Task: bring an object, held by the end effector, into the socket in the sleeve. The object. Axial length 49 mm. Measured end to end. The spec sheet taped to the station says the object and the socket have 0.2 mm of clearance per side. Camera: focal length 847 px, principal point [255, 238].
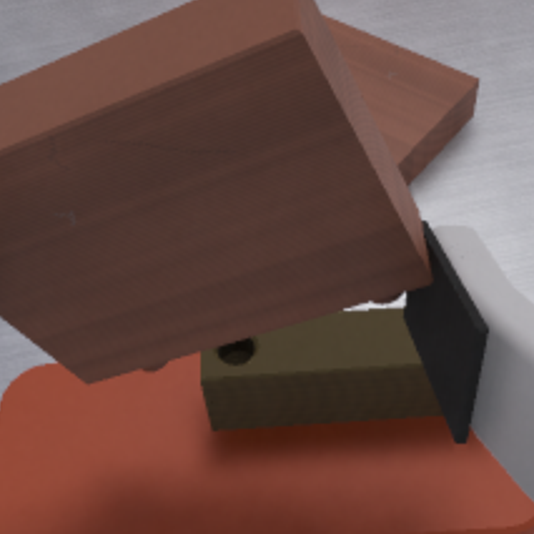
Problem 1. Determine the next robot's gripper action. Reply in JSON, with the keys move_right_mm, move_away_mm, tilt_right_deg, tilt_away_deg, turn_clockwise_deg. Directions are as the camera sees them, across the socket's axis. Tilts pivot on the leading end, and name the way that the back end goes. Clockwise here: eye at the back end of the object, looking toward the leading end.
{"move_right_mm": 11.9, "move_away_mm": 7.7, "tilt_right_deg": 21, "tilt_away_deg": 1, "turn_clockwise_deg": 0}
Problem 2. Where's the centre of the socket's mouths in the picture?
[346, 338]
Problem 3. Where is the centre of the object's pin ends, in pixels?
[267, 324]
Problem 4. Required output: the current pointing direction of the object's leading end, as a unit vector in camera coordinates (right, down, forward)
[0.43, 0.56, 0.71]
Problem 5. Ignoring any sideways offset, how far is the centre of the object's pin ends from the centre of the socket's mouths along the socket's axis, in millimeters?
16.5 mm
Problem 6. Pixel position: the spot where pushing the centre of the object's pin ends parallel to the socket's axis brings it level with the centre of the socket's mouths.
[273, 382]
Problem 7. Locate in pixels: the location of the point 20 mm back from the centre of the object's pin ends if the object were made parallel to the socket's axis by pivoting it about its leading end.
[256, 234]
